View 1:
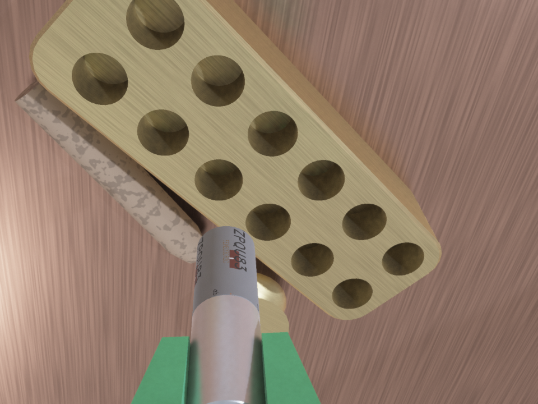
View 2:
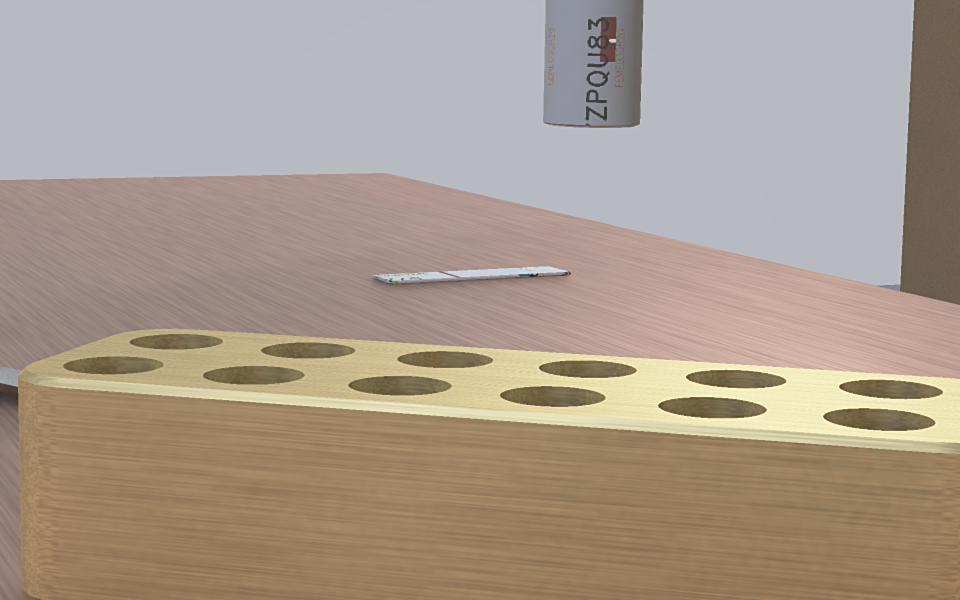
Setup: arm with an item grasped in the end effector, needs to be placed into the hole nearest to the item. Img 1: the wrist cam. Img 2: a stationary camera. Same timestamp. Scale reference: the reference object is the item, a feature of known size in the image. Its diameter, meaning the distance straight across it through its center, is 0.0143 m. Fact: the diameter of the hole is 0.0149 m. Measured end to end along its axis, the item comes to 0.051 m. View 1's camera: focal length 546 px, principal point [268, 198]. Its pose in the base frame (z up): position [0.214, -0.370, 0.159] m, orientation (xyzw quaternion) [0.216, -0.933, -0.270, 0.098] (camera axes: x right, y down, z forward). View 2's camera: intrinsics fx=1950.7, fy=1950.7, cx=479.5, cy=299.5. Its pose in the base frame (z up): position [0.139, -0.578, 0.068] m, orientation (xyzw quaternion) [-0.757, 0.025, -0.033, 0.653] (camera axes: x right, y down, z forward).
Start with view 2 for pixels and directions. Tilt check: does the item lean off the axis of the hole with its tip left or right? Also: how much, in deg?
0.0°
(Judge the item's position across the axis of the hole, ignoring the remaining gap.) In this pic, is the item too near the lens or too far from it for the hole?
Too near
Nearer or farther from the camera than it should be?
nearer
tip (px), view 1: [226, 248]
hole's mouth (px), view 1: [218, 180]
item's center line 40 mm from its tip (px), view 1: [226, 380]
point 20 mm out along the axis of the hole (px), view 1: [218, 217]
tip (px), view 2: [591, 125]
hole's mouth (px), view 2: [587, 368]
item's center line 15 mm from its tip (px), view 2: [594, 22]
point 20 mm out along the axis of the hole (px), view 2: [591, 238]
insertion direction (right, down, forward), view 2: [-0.02, 0.99, 0.15]
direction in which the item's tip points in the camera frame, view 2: [-0.02, 0.99, 0.15]
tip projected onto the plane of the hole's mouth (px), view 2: [585, 373]
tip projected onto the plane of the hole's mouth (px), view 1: [226, 172]
